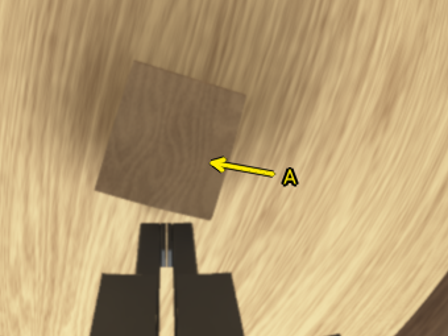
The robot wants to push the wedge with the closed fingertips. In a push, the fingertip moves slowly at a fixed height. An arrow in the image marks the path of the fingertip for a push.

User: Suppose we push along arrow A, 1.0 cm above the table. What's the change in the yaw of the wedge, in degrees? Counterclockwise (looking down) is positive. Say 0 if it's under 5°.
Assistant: 0
